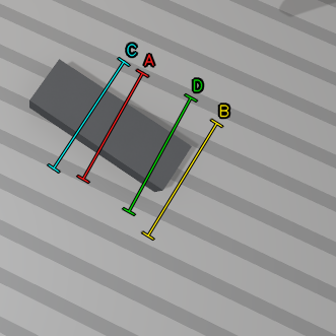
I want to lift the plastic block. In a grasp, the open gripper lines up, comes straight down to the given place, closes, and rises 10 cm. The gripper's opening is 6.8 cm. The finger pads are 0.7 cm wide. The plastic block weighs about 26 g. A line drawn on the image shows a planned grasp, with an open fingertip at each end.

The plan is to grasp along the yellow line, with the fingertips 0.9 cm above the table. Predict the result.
The fingers miss it, and close on air.
